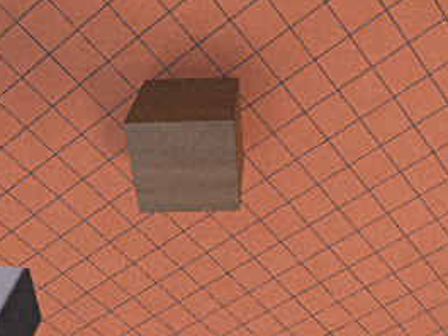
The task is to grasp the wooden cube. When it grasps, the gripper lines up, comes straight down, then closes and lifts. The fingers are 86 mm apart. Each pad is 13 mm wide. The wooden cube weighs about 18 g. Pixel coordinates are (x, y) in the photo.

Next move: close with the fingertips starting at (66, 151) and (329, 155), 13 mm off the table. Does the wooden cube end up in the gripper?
Yes.
